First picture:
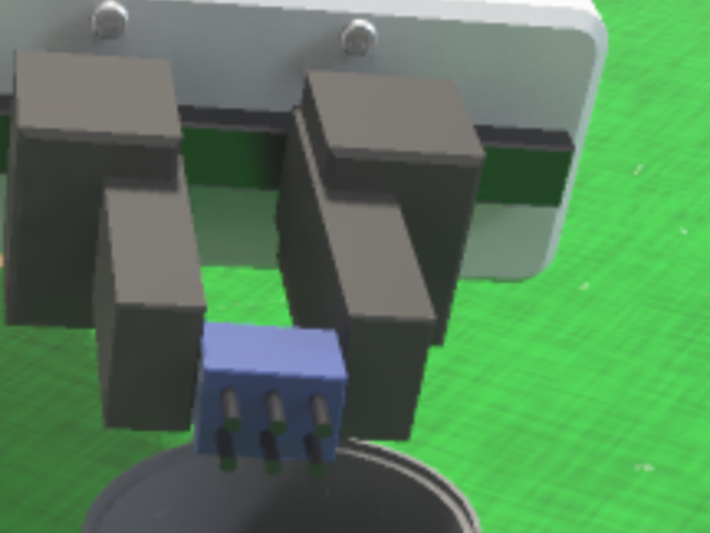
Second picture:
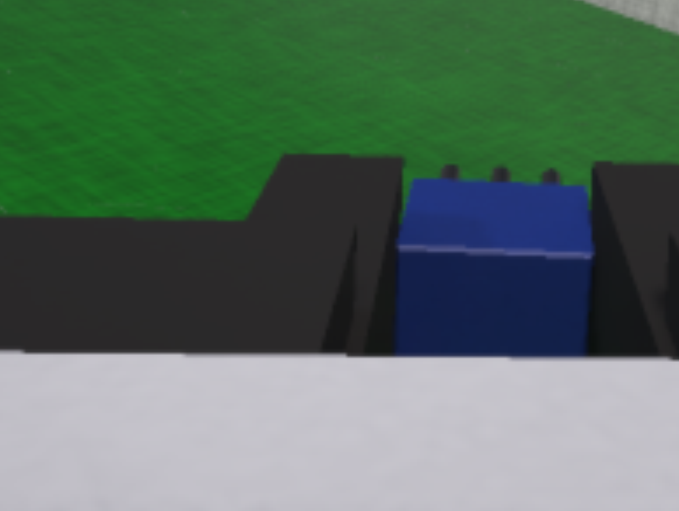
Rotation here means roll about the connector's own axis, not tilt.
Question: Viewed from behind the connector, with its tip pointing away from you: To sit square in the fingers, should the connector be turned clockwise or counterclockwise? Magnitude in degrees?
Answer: 0°
